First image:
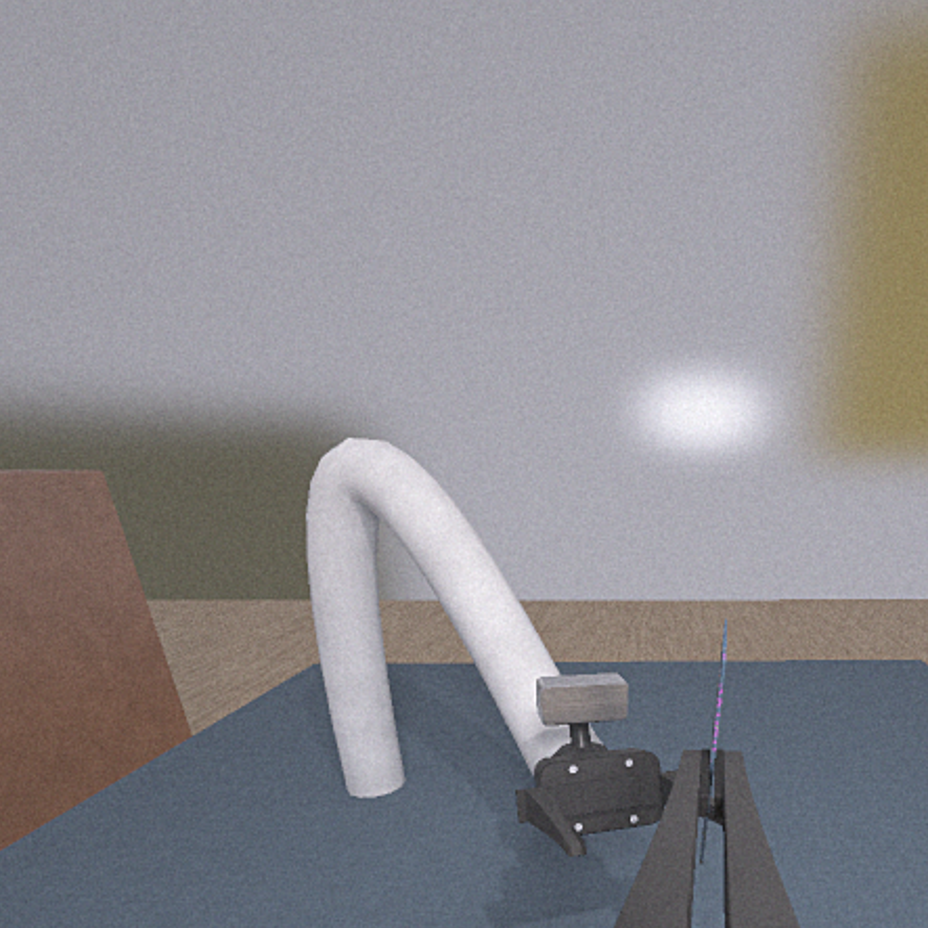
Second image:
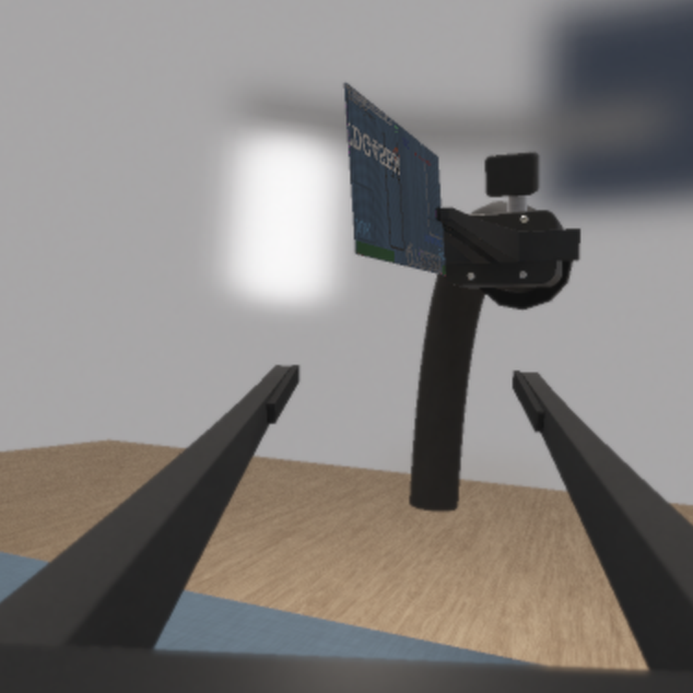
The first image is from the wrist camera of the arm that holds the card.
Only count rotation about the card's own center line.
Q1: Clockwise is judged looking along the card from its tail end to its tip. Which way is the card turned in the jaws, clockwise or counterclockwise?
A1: Clockwise
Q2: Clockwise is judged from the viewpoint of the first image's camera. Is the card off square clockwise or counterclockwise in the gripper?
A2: Clockwise
